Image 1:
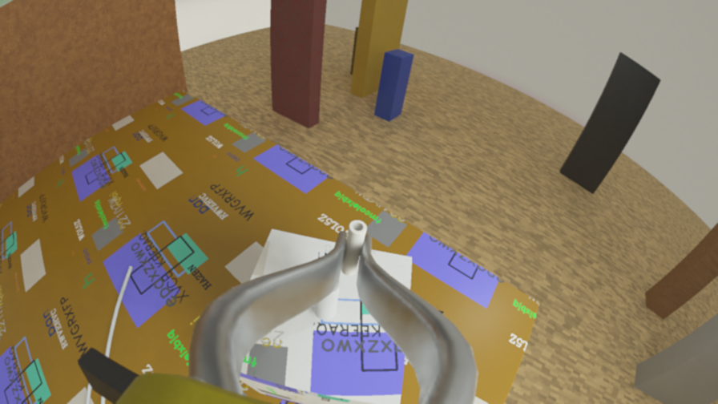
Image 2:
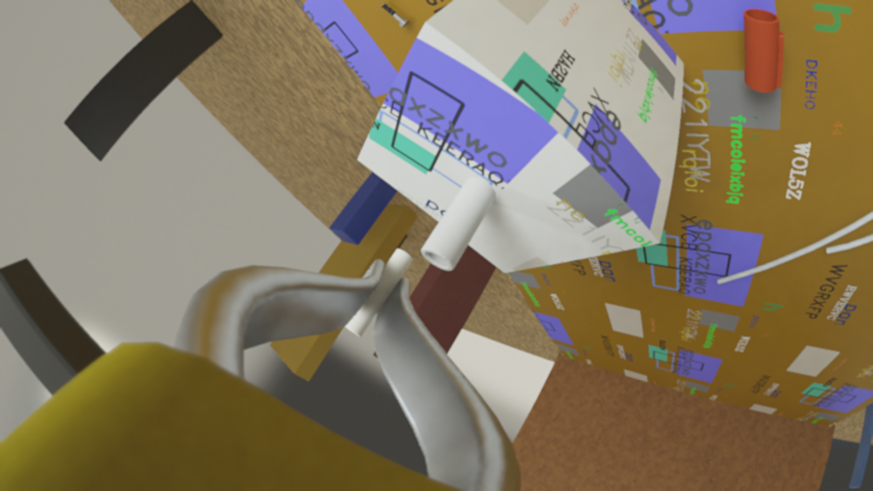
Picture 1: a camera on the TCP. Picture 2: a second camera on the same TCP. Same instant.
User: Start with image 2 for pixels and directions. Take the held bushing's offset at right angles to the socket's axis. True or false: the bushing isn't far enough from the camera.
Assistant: False
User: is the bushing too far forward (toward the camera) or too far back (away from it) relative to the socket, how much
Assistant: too far back, 5.3 mm
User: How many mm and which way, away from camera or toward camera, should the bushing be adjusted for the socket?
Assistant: 5.3 mm toward the camera.
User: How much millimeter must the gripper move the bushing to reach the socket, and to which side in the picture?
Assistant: 10.0 mm to the right
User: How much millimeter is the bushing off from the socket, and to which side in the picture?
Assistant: 10.0 mm to the left
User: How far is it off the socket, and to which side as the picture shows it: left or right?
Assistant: 10.0 mm to the left
